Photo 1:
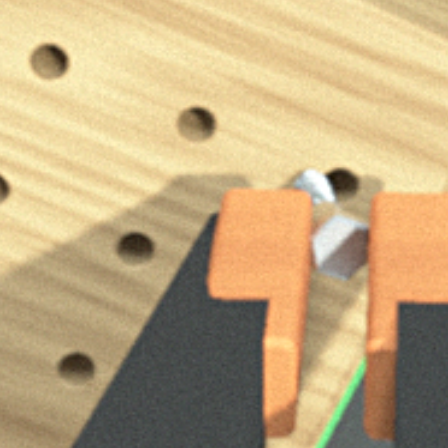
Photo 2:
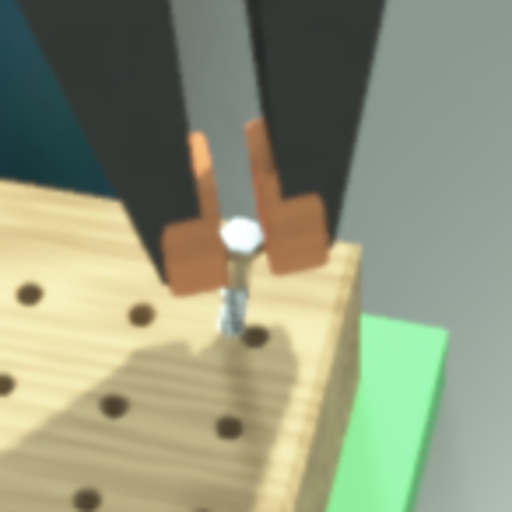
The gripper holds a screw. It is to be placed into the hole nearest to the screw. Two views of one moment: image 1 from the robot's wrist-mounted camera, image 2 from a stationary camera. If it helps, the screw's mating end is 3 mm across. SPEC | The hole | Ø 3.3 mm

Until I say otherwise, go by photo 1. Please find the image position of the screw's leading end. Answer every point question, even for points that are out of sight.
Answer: [311, 187]
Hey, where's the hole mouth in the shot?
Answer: [339, 186]
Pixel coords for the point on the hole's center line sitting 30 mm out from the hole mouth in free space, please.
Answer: [351, 359]
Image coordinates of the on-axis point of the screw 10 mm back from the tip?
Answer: [329, 223]
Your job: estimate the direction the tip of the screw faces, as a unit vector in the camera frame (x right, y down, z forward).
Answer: [-0.19, -0.16, 0.97]
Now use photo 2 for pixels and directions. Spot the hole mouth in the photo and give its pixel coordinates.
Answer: [254, 335]
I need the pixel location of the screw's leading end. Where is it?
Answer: [231, 327]
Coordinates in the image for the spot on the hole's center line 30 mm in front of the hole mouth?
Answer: [248, 191]
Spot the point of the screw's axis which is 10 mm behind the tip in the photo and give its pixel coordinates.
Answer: [238, 271]
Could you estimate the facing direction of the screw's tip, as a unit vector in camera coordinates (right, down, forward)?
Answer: [-0.11, 0.64, 0.76]
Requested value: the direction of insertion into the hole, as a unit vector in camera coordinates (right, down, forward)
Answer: [-0.01, 0.52, 0.85]
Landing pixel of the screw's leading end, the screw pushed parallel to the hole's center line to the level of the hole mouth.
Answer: [232, 334]
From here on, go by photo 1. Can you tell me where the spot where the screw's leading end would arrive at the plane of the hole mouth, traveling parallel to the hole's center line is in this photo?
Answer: [310, 180]
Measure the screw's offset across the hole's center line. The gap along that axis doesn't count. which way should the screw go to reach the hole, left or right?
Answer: right
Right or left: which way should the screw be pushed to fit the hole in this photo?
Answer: It should be pushed to the right.
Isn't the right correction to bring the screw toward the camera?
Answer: No
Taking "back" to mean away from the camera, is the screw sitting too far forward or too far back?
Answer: too far forward
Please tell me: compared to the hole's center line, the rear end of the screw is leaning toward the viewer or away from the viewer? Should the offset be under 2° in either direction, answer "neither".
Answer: Toward
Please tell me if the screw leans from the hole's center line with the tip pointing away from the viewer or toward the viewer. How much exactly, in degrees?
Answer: Away, 6°
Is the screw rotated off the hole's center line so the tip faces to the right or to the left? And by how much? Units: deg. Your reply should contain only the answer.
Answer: Left, 8°
